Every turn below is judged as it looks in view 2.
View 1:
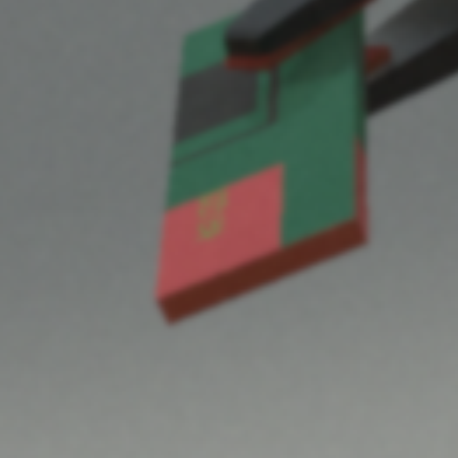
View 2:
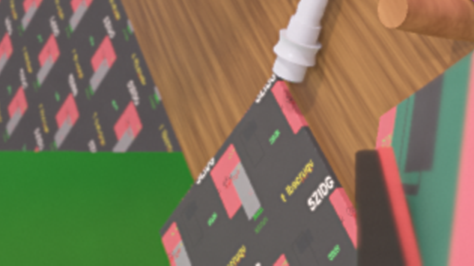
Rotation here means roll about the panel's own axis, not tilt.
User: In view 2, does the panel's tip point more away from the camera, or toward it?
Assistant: Away
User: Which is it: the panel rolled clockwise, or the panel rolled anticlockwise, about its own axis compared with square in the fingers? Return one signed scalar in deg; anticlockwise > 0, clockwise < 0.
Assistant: -13
